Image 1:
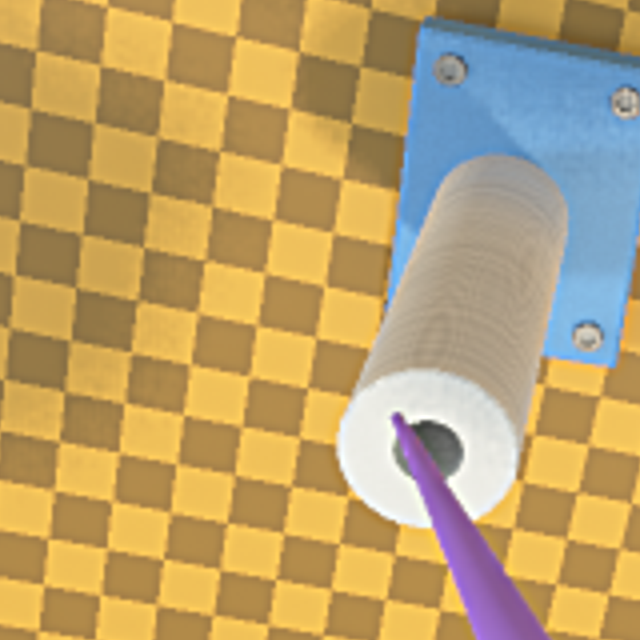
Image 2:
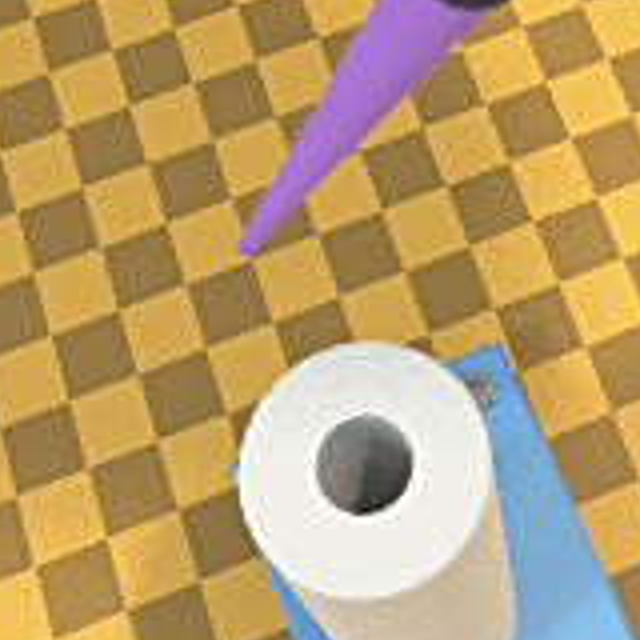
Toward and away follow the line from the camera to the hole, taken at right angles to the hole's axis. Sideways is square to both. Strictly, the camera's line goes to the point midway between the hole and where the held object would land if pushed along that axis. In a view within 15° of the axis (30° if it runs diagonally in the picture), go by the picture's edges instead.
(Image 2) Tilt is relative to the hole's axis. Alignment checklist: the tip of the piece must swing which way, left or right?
right
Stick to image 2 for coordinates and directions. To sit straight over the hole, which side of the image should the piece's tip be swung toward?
Right
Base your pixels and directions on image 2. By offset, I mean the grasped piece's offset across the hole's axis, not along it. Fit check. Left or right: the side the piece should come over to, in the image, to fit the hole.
Right
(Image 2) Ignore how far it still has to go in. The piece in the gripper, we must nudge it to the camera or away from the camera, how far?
To the camera, 15 mm.
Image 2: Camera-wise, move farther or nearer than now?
Nearer
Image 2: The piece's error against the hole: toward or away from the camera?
Away
